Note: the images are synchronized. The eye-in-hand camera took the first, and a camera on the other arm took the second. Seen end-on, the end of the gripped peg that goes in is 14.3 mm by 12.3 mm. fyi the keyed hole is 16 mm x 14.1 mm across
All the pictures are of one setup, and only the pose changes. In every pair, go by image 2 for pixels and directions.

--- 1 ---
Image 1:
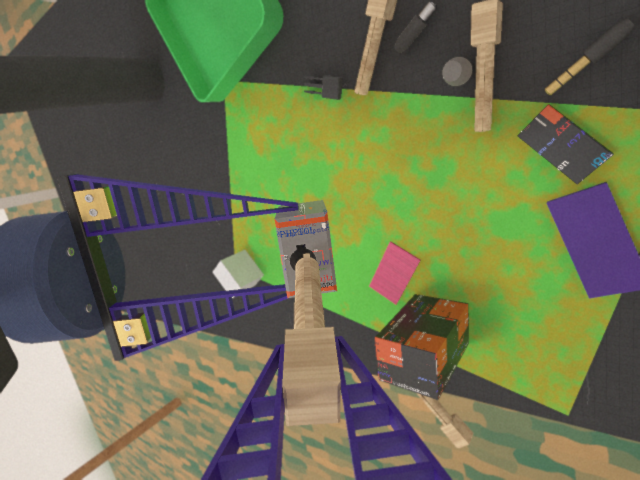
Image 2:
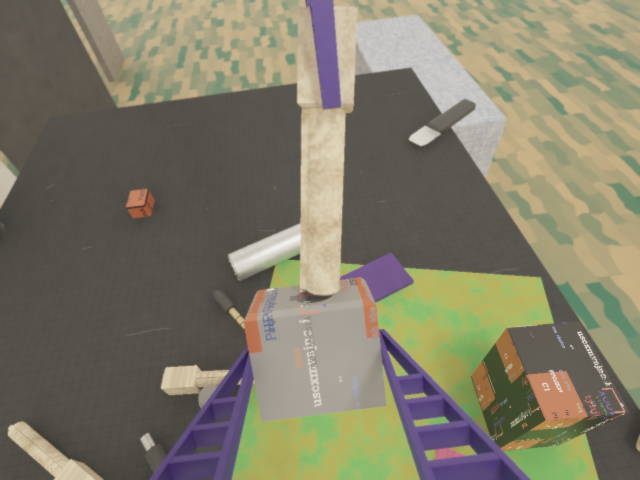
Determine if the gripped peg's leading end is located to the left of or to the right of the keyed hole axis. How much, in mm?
Right, 3.3 mm
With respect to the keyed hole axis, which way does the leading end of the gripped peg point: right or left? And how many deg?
Left, 8 deg
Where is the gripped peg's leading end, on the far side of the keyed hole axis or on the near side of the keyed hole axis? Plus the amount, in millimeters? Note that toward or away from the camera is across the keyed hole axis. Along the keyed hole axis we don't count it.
Far side, 1.7 mm
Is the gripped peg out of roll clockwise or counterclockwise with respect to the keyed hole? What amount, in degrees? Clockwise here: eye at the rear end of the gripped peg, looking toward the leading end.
Clockwise, 5 deg
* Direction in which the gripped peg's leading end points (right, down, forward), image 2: [-0.02, 0.98, 0.22]

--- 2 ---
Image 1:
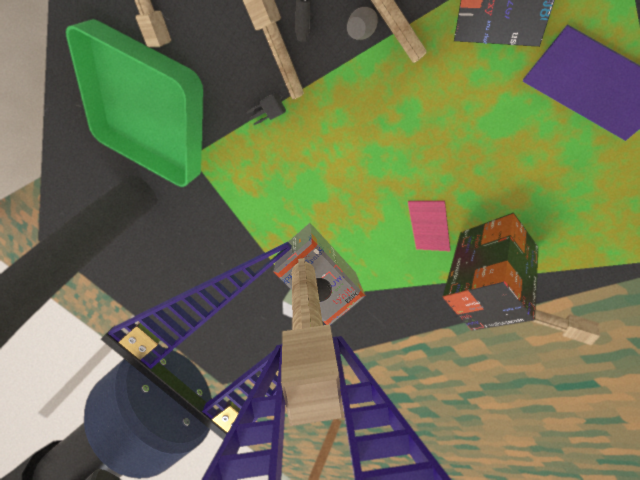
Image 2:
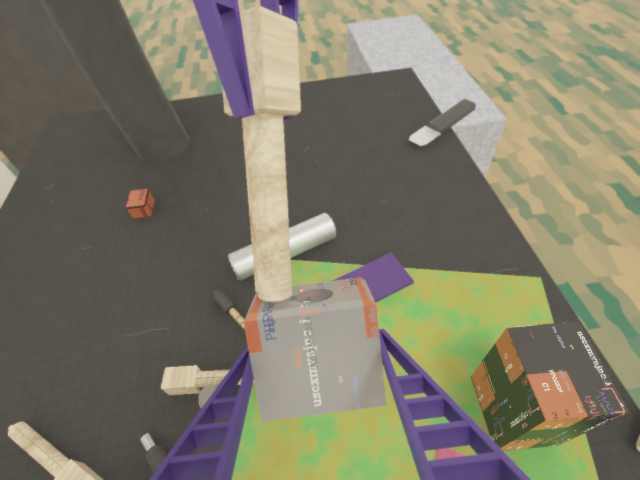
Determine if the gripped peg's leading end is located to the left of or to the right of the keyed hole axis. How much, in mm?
Left, 13.9 mm
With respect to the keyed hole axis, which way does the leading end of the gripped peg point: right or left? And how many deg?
Left, 5 deg
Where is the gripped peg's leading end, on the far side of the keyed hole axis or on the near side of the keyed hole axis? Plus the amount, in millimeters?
Far side, 2.3 mm
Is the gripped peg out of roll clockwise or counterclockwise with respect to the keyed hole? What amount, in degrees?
Clockwise, 34 deg
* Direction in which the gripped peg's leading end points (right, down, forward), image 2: [0.03, 0.97, 0.25]

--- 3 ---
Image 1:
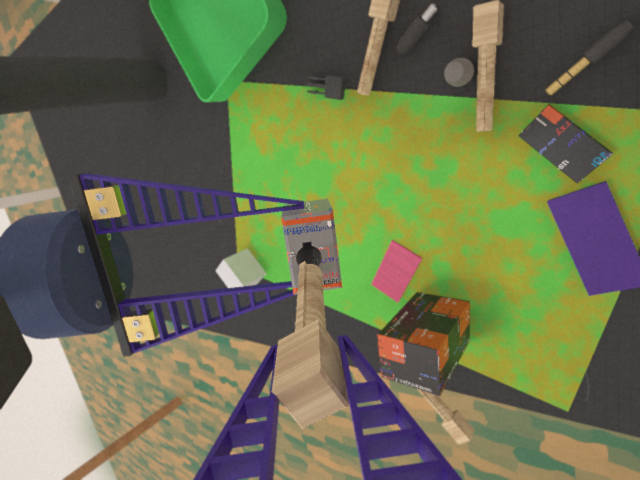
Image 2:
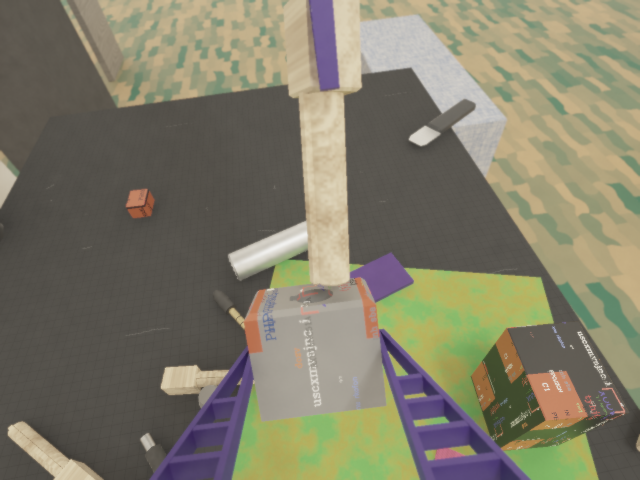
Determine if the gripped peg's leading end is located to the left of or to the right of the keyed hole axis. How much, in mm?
Right, 7.4 mm
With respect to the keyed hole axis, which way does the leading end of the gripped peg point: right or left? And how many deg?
Left, 4 deg
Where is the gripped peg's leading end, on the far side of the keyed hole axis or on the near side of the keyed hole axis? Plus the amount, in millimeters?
Near side, 0.5 mm
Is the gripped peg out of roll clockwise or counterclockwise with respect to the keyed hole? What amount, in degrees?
Counterclockwise, 24 deg
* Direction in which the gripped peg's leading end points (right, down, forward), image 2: [0.05, 0.97, 0.24]
